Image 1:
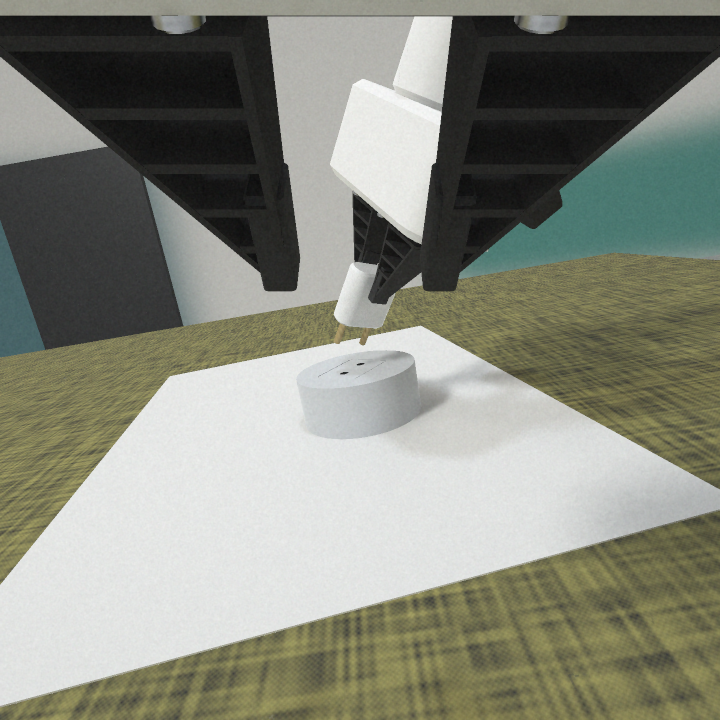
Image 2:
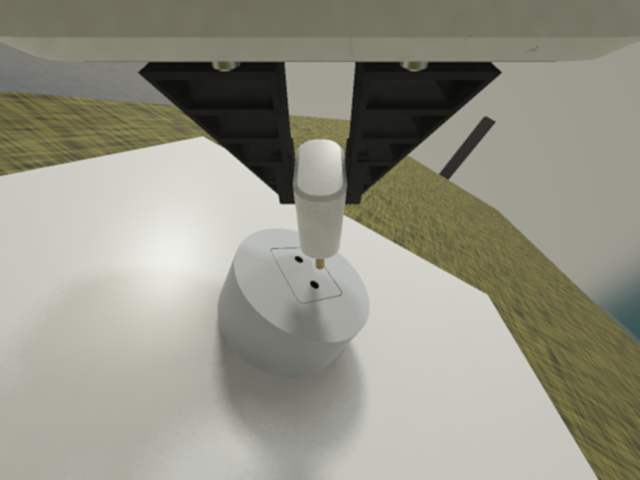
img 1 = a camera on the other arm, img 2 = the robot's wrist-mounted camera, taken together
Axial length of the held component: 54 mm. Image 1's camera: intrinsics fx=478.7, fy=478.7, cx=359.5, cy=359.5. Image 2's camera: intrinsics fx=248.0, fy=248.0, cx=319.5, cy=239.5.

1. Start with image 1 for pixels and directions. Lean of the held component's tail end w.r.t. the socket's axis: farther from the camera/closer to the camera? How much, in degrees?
19° closer

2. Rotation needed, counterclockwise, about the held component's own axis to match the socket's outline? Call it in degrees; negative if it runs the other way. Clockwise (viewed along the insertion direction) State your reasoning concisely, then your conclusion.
Across its tip, its midline runs from [333, 342] to [364, 344]
Matched to the socket, that would run from [338, 347] to [359, 339]
So it's rolled about 29° clockwise
Final answer: 29

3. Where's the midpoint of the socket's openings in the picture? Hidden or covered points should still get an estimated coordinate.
[352, 368]

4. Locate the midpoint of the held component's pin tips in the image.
[349, 343]

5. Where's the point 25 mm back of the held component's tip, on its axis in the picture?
[361, 310]

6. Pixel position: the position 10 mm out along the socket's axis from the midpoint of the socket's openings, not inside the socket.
[349, 354]

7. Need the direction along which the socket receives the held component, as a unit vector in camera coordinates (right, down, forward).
[0.17, 0.95, 0.26]

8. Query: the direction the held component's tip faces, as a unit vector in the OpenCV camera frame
[-0.32, 0.81, 0.49]

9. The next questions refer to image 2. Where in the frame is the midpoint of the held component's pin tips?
[319, 250]

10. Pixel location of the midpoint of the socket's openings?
[306, 271]

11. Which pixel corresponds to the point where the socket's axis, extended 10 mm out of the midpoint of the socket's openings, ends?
[314, 259]

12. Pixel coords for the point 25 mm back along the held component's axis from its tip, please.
[319, 218]

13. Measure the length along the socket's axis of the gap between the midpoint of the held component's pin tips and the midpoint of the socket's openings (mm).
17.2

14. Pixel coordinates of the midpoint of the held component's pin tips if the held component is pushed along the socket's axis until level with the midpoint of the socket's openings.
[306, 272]

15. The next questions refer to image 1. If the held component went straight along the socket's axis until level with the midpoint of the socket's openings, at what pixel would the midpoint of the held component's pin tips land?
[353, 368]
